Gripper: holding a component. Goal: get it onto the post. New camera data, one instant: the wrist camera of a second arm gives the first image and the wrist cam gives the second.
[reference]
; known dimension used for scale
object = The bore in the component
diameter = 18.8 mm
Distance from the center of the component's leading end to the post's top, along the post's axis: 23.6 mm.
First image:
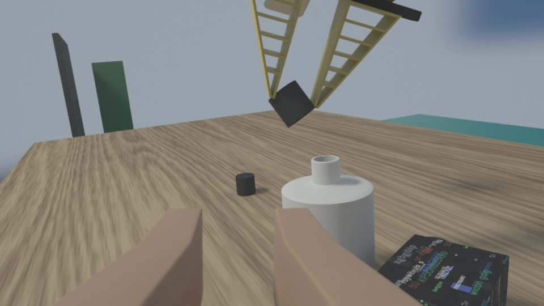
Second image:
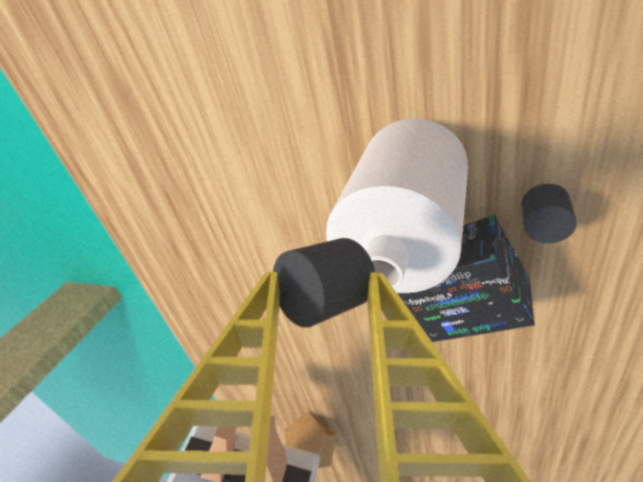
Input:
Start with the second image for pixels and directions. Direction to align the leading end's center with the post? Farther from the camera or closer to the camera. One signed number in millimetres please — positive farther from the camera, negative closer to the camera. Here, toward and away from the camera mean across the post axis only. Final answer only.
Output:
19.4
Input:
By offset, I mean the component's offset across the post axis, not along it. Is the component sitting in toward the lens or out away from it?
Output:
in
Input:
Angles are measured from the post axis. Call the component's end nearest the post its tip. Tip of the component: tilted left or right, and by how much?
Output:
Right by 32°
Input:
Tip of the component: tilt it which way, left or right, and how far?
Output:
32° to the left
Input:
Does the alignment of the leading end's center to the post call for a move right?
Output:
Yes
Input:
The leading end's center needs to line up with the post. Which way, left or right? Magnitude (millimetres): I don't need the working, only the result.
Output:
Right, 10.7 mm
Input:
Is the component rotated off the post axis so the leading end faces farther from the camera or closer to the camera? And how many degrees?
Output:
Farther, 15 degrees
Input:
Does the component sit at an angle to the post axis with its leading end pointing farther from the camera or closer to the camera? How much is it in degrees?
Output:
Farther, 15 degrees
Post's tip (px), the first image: [325, 158]
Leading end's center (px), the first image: [301, 117]
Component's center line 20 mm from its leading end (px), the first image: [283, 93]
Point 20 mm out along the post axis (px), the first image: [323, 126]
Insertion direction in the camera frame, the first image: [0.08, 0.97, 0.23]
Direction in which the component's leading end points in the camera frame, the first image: [0.60, 0.80, -0.01]
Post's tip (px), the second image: [380, 274]
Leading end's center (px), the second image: [348, 271]
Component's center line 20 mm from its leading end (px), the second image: [300, 287]
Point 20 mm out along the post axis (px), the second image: [369, 312]
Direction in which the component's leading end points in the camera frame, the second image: [0.72, -0.17, 0.67]
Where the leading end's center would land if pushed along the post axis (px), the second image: [366, 228]
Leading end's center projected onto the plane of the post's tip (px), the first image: [304, 153]
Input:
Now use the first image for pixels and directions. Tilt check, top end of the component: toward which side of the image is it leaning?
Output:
Left
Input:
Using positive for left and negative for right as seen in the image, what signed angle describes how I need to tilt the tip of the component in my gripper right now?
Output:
33°
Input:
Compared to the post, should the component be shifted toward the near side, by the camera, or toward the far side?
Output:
Toward the near side, 17.8 mm.
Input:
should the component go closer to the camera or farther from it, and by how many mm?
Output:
closer to the camera, 17.8 mm
